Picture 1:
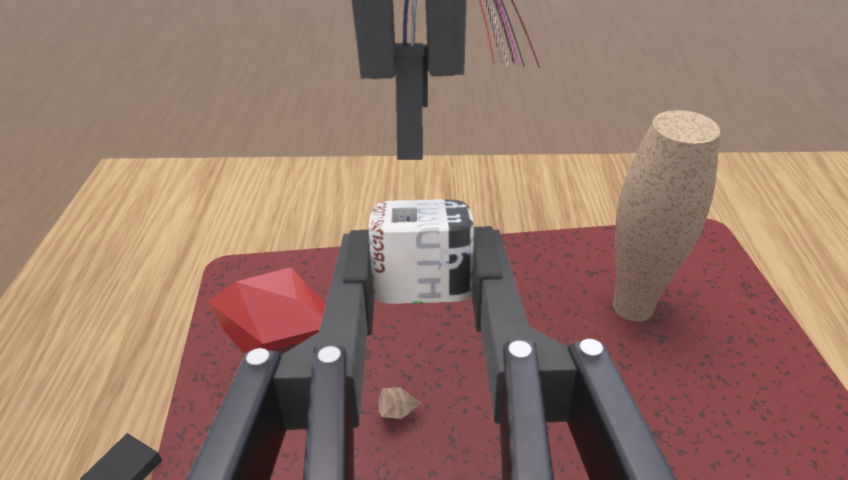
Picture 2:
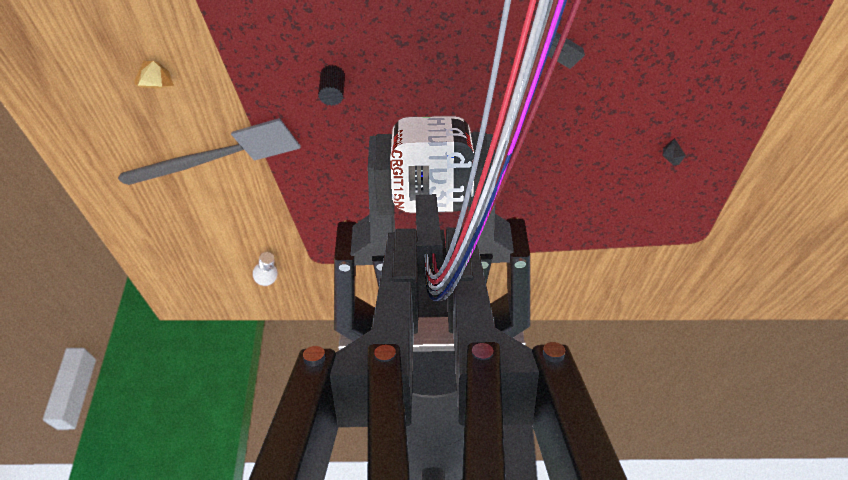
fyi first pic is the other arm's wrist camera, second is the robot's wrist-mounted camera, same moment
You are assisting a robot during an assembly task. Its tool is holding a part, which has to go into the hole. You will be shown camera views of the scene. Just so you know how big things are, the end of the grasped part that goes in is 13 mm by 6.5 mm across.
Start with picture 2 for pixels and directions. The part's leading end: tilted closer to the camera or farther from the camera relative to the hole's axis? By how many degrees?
Closer, 1°

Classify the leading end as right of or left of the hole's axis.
Right

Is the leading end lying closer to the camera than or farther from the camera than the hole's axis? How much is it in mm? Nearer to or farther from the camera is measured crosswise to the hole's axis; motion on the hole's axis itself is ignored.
Farther, 0.6 mm
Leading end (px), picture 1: (409, 154)
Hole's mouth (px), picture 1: (404, 214)
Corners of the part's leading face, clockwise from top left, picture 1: (397, 149), (421, 148), (422, 160), (397, 160)
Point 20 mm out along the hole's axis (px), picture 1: (401, 141)
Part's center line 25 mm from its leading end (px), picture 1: (409, 55)
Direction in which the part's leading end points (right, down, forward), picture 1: [0.00, 0.93, 0.36]
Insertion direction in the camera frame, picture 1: [0.02, 0.94, 0.34]
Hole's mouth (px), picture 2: (419, 183)
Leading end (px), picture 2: (426, 211)
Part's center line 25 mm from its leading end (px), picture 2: (429, 260)
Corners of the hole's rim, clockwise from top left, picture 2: (408, 165), (429, 165), (429, 200), (409, 200)
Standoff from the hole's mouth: 16.7 mm
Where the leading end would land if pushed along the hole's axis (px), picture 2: (425, 184)
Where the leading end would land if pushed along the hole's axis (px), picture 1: (411, 215)

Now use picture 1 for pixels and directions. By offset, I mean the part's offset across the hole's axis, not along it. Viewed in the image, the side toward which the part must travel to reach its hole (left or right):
Left

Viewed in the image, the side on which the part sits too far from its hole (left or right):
Right

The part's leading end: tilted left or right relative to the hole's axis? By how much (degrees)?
Left, 1°
